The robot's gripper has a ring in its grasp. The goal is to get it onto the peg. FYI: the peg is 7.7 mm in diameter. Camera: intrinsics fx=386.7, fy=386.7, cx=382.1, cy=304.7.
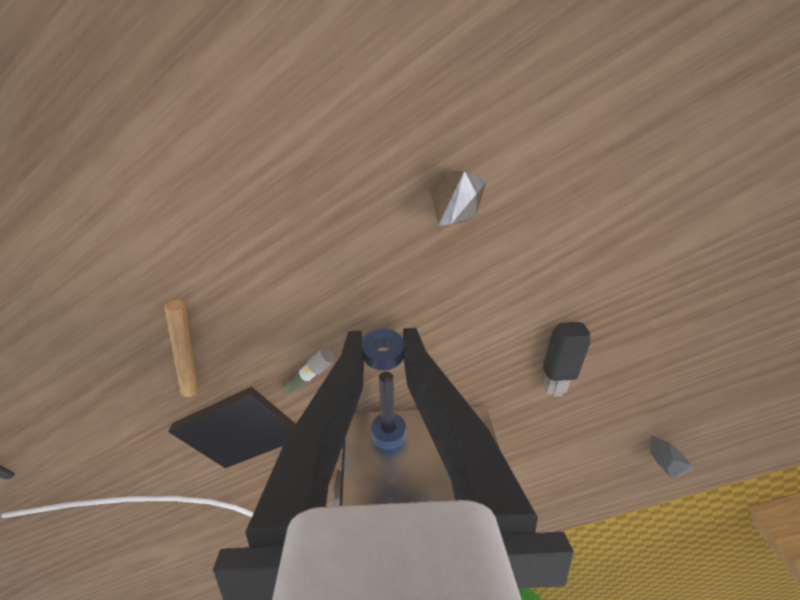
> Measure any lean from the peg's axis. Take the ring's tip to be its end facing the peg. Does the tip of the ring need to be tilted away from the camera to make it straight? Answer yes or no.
no

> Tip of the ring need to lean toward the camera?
Yes

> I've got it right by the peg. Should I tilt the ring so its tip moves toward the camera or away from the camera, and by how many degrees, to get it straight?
Tip toward the camera, 6.0°
